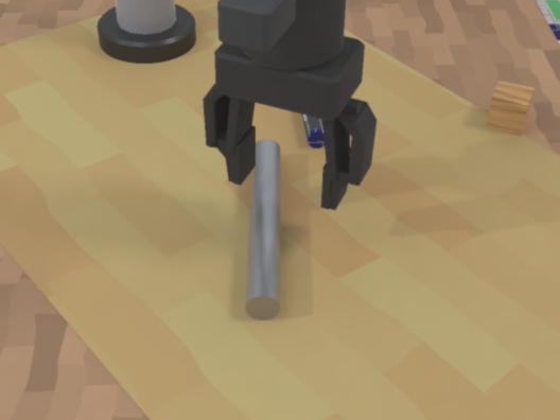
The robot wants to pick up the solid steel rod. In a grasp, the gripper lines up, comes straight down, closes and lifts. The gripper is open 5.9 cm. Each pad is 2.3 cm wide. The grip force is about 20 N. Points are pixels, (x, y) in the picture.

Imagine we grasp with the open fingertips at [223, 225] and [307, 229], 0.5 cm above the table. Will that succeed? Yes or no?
Yes
